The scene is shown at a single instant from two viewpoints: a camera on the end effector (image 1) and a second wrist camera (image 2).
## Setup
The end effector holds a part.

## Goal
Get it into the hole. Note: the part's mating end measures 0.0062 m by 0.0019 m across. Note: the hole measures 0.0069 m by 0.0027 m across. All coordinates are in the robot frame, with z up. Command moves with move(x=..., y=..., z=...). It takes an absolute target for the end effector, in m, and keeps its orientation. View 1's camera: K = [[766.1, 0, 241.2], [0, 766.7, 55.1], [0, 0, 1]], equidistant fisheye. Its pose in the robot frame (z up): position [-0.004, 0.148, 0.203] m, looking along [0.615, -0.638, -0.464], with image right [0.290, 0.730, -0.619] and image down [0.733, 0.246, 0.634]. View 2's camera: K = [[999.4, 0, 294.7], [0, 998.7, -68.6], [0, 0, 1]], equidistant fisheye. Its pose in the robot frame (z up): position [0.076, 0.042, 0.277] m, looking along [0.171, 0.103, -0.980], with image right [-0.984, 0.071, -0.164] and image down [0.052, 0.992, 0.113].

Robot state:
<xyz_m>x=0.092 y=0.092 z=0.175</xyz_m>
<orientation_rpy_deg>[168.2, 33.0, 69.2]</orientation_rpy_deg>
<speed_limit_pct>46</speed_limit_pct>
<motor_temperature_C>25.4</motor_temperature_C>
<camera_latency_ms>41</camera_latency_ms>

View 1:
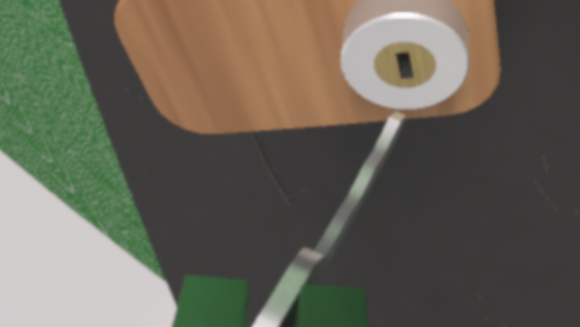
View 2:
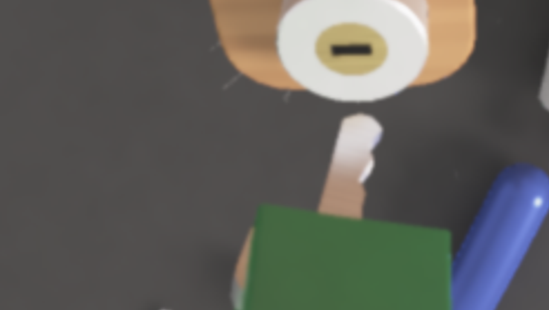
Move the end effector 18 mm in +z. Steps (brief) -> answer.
Now at x=0.092 y=0.092 z=0.175
Move by x=0.000 y=0.000 z=0.018
x: 0.092 + 0.000 = 0.092
y: 0.092 + 0.000 = 0.092
z: 0.175 + 0.018 = 0.193
Answer: move(x=0.092, y=0.092, z=0.193)
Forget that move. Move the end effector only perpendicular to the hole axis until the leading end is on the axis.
move(x=0.095, y=0.092, z=0.175)
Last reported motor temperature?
25.4 C
